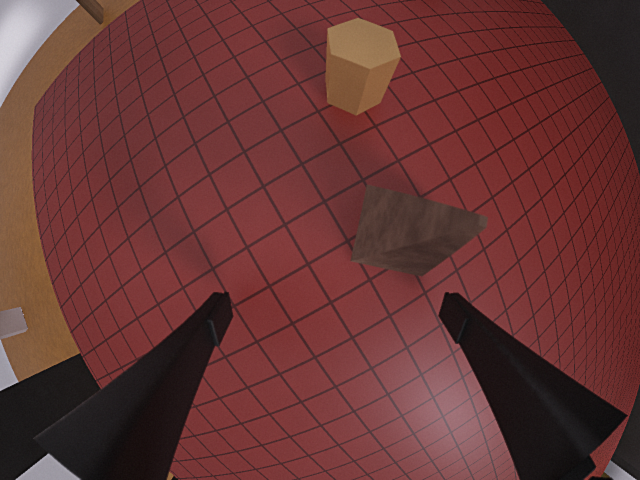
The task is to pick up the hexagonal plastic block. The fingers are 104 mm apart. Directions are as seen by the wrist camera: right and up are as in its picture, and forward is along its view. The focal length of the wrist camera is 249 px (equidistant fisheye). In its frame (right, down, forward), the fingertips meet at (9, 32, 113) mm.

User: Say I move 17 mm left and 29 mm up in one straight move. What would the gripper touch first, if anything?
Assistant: The pyramid

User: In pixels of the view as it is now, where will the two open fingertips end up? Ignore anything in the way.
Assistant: (199, 244) and (413, 247)

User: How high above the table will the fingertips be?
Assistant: 17 mm
